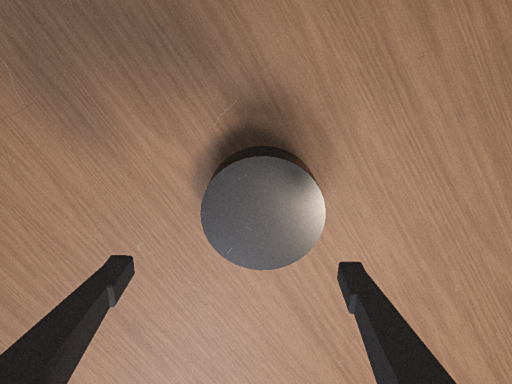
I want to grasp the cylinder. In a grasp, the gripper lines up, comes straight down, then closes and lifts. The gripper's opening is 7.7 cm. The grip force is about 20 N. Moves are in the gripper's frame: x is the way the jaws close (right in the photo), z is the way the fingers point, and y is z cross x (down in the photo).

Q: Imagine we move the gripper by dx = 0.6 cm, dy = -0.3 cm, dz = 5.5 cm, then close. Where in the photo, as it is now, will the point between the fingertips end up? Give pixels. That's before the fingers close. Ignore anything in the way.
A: (255, 204)

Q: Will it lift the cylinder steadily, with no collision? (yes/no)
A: yes
